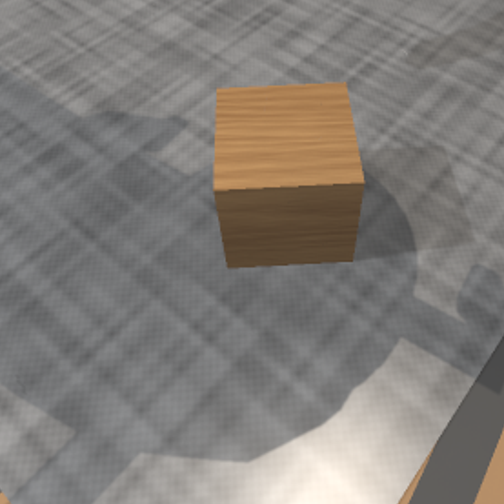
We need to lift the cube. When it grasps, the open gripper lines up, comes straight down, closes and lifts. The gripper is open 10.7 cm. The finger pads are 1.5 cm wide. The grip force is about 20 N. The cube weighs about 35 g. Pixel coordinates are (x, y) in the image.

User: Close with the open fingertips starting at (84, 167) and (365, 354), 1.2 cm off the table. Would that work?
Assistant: No.
